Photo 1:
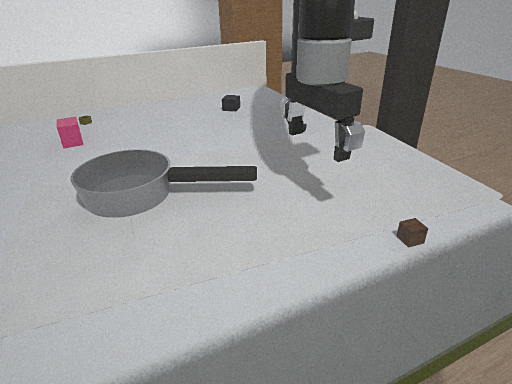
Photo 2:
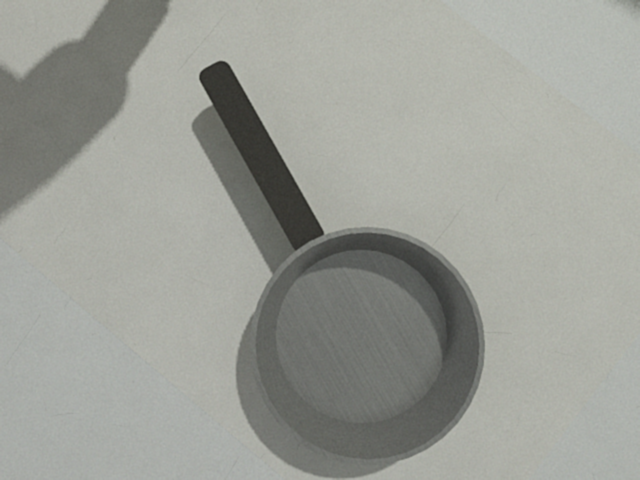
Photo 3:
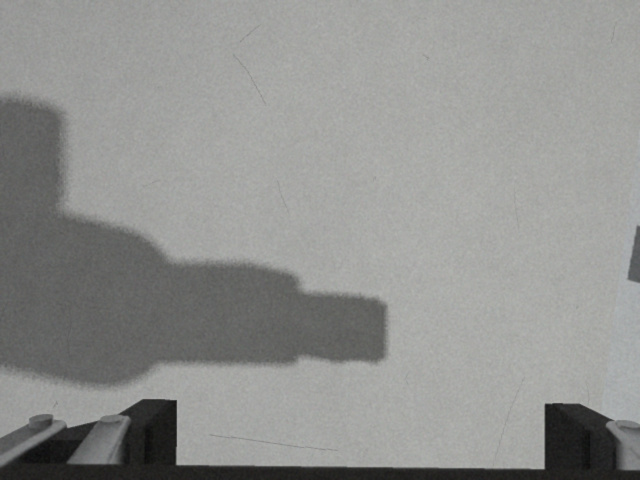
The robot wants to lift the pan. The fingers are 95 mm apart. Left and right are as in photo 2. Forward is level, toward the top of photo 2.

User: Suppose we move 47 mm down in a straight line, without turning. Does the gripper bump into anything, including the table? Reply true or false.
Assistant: false
